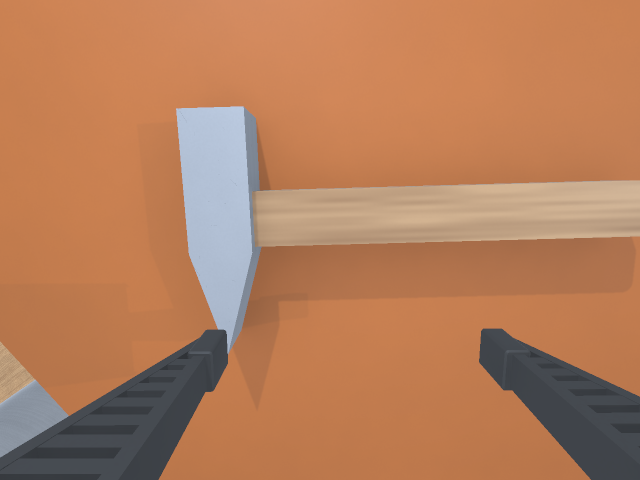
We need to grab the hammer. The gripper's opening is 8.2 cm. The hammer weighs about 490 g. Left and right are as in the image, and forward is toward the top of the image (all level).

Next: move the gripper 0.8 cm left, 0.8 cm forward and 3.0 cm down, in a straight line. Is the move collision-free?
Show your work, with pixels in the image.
Path of the gripper's tip: [353, 346] to [328, 293]
Height above the table: 6.3 cm to 3.2 cm
Nothing is in the way.
Answer: Yes.
